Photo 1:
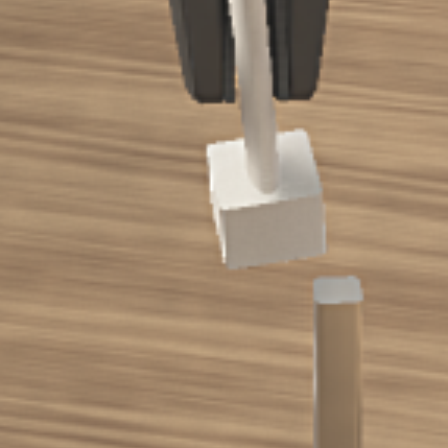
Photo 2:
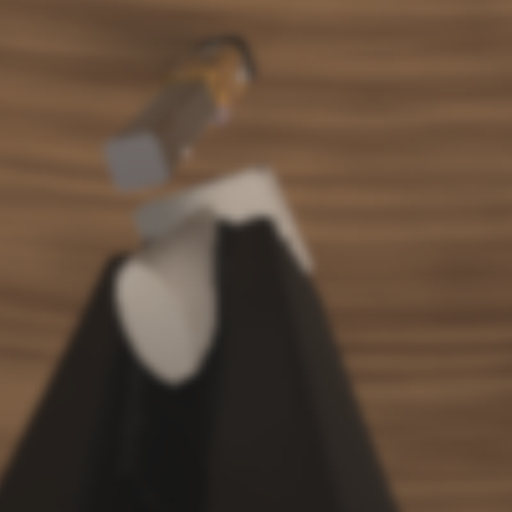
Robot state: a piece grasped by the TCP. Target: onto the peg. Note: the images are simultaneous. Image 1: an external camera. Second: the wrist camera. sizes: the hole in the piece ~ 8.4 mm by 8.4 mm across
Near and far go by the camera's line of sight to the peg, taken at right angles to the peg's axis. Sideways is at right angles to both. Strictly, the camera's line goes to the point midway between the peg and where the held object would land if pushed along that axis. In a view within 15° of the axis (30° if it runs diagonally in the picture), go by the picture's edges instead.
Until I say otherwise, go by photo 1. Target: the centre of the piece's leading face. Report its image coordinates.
[269, 230]
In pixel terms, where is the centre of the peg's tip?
[337, 289]
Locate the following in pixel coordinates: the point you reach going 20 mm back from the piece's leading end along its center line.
[260, 138]
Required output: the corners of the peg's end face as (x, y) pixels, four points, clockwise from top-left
[311, 278], [358, 275], [363, 301], [315, 304]
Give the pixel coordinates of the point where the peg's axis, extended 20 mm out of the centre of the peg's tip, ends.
[337, 185]
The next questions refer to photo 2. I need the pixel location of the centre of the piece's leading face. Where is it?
[231, 237]
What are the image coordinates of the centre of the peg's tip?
[135, 163]
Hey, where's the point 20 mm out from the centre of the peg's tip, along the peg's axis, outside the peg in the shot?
[102, 199]
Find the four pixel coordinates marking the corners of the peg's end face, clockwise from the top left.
[101, 143], [154, 132], [171, 182], [117, 193]
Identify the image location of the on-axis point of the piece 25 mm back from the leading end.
[207, 263]
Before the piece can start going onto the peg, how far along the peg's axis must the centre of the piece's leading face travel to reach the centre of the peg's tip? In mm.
4.1 mm
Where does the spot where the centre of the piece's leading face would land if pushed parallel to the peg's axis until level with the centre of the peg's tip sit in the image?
[235, 229]
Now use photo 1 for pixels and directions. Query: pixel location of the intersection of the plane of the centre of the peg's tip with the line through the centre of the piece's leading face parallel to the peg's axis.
[269, 251]
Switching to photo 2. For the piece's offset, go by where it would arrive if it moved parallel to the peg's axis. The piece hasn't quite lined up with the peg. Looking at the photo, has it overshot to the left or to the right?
It has overshot to the right.
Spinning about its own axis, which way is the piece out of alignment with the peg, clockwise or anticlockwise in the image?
It's out anticlockwise.
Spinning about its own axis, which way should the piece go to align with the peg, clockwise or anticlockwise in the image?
It should go clockwise.
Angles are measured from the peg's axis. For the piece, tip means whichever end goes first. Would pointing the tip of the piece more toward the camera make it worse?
No
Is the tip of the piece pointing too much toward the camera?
No
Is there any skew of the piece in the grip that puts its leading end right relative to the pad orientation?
No
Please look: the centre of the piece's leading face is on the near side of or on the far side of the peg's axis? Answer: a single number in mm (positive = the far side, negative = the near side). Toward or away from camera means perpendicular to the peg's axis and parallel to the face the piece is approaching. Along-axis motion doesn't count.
1.2
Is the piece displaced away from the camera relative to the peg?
Yes
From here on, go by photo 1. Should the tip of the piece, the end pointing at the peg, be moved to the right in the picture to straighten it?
No
